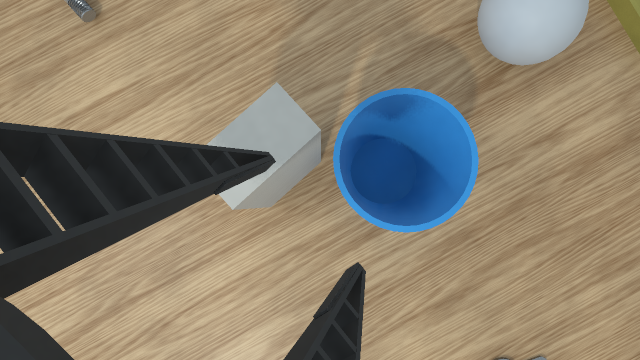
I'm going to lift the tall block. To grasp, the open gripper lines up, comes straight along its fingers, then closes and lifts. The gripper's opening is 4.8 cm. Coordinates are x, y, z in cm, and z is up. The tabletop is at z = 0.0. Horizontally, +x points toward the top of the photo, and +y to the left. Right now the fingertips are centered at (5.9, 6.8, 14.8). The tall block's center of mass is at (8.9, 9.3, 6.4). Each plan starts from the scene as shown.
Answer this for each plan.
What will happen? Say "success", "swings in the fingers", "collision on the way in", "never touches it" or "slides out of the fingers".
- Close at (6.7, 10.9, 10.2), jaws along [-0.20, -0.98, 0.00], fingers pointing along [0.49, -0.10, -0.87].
slides out of the fingers
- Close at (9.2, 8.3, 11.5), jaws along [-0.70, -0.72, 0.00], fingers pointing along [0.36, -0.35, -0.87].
success
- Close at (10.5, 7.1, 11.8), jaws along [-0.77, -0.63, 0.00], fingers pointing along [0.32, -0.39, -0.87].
success
